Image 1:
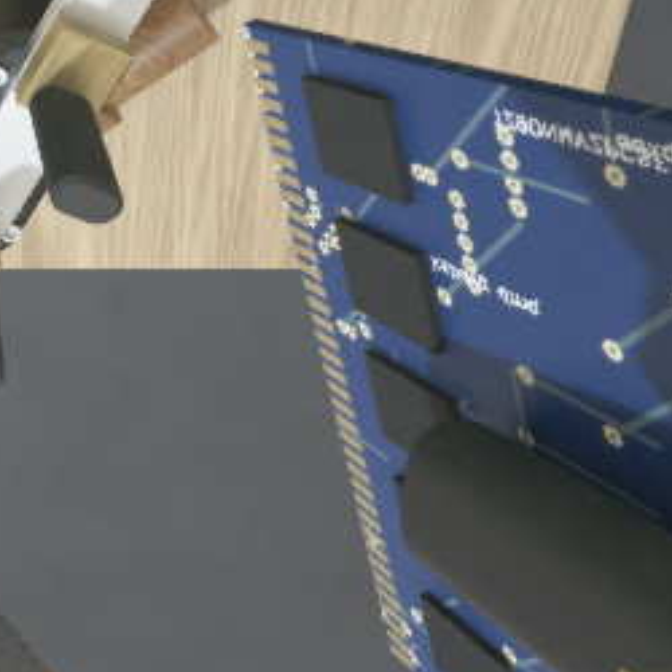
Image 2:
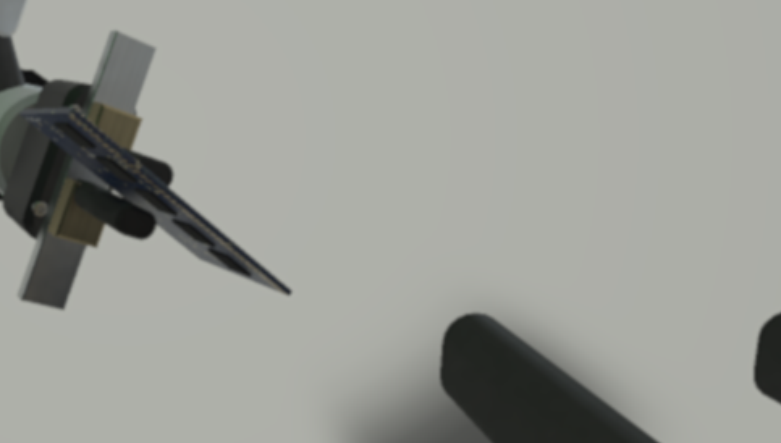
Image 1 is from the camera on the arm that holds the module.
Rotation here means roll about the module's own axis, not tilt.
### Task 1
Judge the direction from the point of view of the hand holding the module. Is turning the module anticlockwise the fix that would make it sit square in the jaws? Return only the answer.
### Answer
no
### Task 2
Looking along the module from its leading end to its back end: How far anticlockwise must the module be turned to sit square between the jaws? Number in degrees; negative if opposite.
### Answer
20
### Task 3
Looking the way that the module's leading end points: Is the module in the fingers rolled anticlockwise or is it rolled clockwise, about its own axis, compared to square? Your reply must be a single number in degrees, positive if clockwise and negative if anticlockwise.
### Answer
-20
